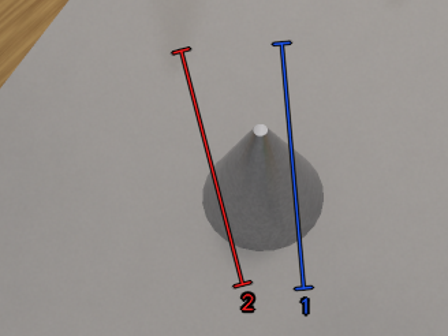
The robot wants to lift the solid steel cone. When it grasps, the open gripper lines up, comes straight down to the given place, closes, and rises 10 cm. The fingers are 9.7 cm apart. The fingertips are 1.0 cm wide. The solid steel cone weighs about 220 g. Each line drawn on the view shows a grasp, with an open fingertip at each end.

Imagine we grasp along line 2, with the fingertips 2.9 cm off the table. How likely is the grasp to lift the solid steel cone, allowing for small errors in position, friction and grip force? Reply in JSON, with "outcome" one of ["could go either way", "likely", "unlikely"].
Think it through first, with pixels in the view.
Open fingertips: (181, 50) and (242, 284)
Way in: clear.
Between the pads: nothing. They close 0.3 cm to the side of it.
Answer: {"outcome": "unlikely"}
